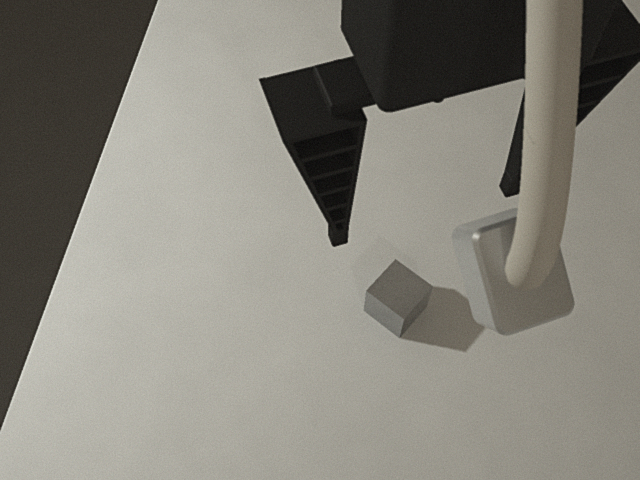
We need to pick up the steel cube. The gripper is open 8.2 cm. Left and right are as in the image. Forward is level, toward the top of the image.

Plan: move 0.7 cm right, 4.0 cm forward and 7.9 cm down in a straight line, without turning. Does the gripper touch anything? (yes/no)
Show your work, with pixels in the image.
Path of the gripper's tip: [425, 213] to [415, 226]
Height above the table: 11.6 cm to 3.7 cm
Nothing is in the way.
Answer: no
